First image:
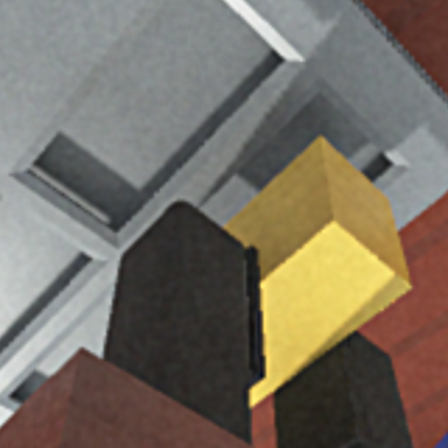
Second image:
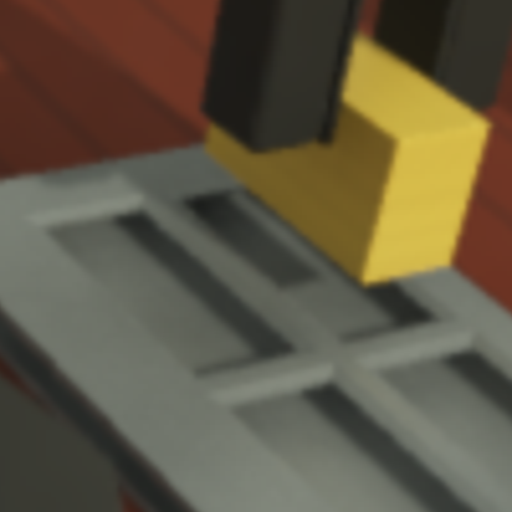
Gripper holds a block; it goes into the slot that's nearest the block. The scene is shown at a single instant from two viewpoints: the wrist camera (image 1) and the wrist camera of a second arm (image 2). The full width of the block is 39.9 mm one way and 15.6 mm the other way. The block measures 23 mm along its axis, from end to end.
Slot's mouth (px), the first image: (267, 215)
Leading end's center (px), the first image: (265, 247)
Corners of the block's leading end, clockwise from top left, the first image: (152, 292), (320, 135), (388, 198), (221, 337)
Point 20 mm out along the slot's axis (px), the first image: (270, 287)
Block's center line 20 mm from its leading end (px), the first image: (268, 327)
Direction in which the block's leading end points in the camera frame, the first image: [-0.04, -0.68, 0.73]
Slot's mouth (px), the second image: (305, 251)
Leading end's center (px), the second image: (322, 206)
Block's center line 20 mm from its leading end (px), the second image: (352, 84)
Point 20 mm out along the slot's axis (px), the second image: (334, 133)
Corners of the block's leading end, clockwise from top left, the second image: (204, 151), (287, 136), (448, 265), (361, 284)
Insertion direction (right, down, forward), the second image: [-0.09, 0.79, 0.61]
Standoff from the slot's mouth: 8.3 mm
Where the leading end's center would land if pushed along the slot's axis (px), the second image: (310, 254)
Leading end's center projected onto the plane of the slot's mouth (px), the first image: (264, 219)
